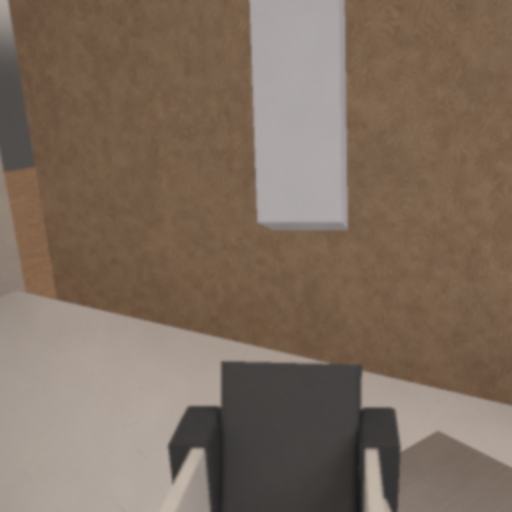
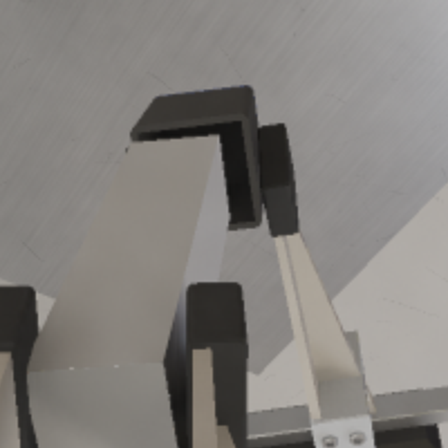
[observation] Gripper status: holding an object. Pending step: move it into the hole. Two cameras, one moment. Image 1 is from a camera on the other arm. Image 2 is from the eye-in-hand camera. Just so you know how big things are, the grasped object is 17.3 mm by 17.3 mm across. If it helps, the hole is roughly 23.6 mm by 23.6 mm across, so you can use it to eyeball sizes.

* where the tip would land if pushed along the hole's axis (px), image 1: (302, 363)
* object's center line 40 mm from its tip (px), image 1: (300, 27)
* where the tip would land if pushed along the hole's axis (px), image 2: (193, 148)
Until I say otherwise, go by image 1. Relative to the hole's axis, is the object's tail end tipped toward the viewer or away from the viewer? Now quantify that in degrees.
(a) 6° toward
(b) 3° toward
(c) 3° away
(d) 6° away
a
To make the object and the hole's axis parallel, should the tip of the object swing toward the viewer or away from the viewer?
toward
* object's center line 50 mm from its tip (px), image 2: (145, 294)
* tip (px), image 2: (181, 180)
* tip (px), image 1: (305, 226)
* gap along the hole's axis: 29.7 mm
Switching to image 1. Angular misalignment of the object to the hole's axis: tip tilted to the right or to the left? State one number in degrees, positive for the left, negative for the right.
-2
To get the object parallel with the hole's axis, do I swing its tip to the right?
no
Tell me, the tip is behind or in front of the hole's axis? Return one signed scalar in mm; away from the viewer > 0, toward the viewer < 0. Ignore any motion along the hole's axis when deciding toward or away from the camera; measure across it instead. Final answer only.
6.8
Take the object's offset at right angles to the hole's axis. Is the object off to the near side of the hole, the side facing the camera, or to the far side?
far
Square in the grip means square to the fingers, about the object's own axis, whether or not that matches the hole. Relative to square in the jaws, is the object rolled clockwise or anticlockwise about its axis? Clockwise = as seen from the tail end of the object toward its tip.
anticlockwise
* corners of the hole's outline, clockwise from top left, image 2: (136, 133), (241, 120), (255, 221), (154, 233)
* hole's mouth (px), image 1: (297, 362)
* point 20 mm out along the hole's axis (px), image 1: (299, 266)
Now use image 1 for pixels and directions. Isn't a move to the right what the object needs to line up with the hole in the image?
No
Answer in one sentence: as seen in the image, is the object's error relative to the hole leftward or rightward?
Its error is rightward.
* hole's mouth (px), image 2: (197, 177)
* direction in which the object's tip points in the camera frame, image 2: [0.01, -0.43, 0.90]
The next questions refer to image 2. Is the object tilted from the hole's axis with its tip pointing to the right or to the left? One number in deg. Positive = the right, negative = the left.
1
